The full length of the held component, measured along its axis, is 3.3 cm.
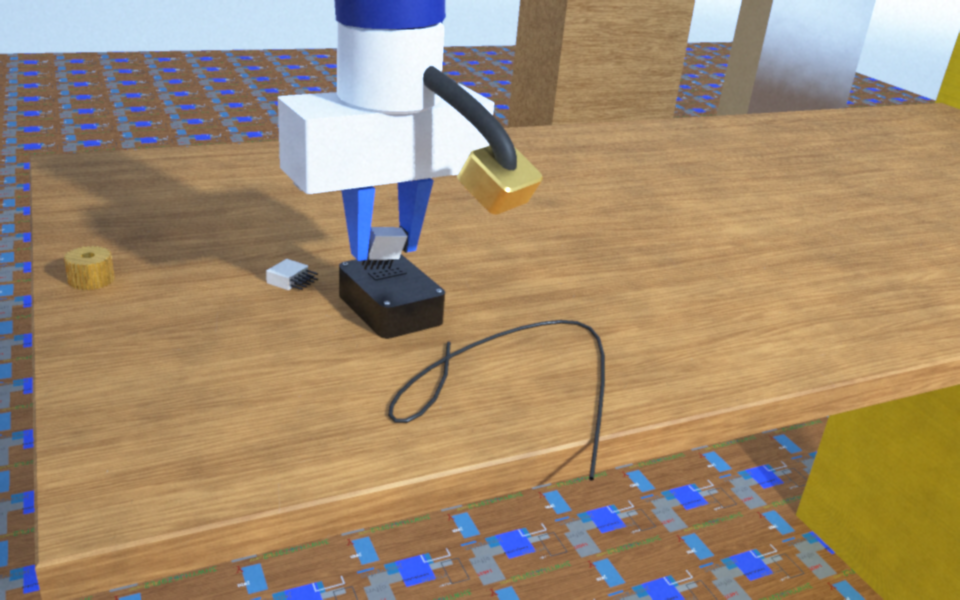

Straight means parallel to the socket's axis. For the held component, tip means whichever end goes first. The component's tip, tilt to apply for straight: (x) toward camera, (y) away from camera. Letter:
x
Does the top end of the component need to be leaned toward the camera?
No
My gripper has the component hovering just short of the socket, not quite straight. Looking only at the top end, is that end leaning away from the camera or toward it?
Toward the camera.
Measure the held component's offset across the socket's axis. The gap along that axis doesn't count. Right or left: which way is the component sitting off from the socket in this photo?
left
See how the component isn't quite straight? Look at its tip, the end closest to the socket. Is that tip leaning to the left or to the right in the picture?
Left
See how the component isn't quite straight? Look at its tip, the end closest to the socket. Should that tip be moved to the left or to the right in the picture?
Right
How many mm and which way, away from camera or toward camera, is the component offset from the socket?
15 mm toward the camera.
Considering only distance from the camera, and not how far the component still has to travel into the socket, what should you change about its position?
Move it farther from the camera
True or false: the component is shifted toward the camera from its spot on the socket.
True
